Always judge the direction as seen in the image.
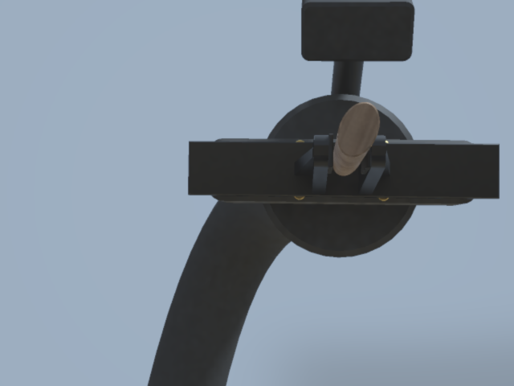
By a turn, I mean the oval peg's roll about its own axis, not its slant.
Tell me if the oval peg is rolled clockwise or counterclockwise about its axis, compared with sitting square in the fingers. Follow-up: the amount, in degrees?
Clockwise, 22 degrees
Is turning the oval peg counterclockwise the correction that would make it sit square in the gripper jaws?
Yes
